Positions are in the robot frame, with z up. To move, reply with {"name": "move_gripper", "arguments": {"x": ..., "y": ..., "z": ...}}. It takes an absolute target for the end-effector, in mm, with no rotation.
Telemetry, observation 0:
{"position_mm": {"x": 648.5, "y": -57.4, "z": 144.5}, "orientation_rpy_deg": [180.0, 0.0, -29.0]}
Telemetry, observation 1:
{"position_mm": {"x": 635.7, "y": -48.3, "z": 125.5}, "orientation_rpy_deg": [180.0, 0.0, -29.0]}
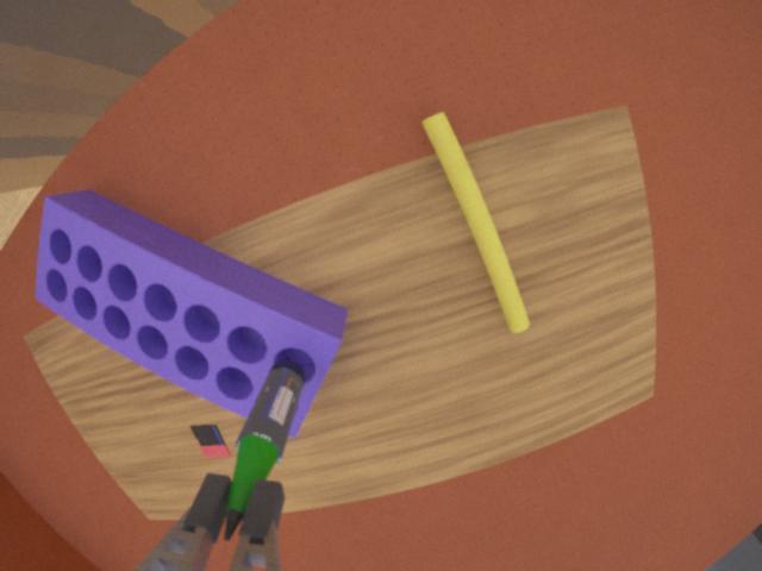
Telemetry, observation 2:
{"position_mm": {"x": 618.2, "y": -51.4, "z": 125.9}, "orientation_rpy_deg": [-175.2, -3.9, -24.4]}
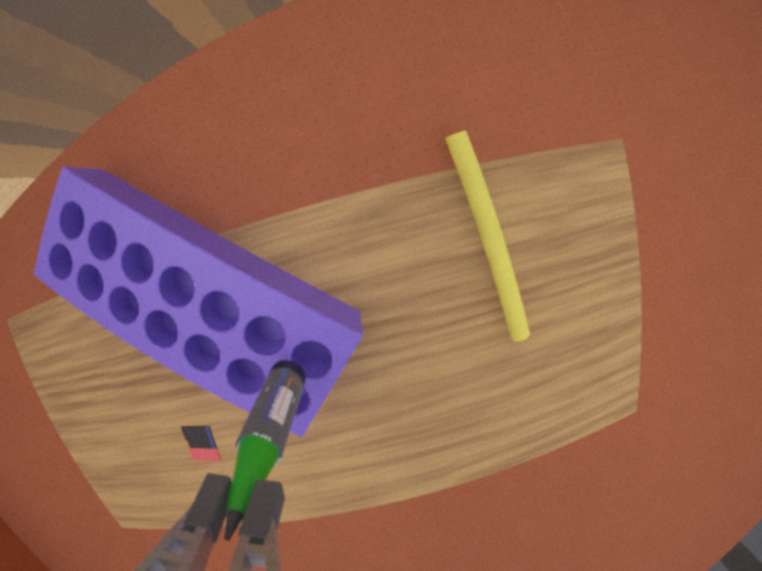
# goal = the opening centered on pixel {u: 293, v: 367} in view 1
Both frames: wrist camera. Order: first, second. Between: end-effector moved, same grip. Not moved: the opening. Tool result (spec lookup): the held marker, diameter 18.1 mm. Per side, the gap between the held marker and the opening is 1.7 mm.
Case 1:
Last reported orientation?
[-175.2, -3.9, -24.4]

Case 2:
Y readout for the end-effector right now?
-51.4 mm

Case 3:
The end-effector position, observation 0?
{"x": 648.5, "y": -57.4, "z": 144.5}
